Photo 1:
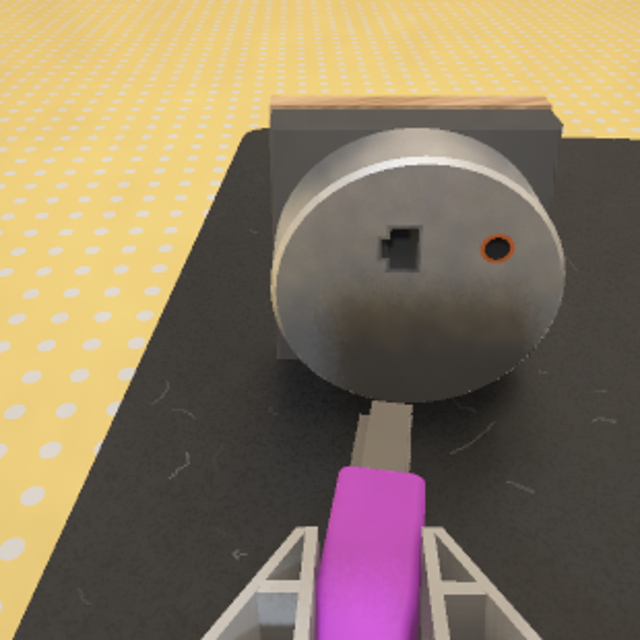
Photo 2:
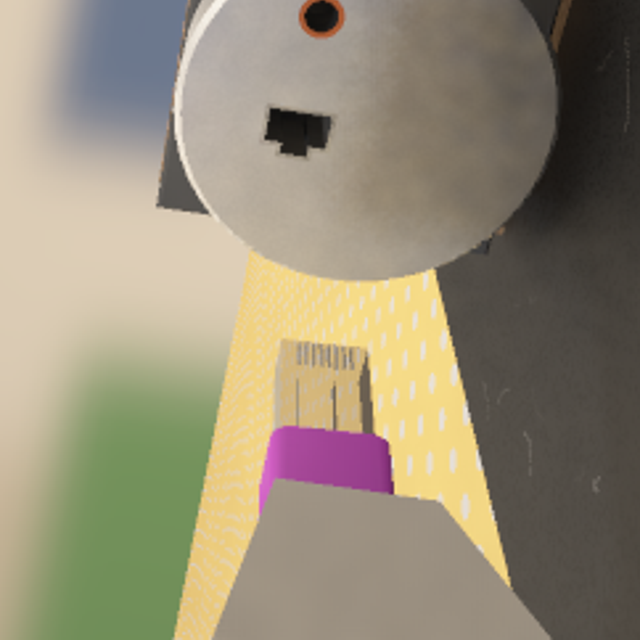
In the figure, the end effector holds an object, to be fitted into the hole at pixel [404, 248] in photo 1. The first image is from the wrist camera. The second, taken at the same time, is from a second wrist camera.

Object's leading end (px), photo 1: (392, 427)
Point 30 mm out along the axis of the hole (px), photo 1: (420, 328)
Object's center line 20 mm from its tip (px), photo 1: (378, 530)
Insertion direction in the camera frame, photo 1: [-0.01, -0.40, 0.92]
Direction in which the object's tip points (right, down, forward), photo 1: [0.18, -0.40, 0.90]
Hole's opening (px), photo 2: (298, 128)
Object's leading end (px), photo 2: (320, 358)
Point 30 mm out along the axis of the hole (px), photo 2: (305, 213)
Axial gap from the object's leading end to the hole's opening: 53.3 mm
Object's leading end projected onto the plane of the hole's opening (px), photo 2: (304, 167)
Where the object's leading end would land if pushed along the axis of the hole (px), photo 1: (371, 258)

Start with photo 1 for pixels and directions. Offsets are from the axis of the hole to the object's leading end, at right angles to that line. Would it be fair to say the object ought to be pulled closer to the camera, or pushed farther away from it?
pulled

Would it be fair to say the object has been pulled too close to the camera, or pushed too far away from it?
pushed

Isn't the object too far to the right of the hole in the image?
No

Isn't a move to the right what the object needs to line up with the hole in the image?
Yes

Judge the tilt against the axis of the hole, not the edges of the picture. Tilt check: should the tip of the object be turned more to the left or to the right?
left
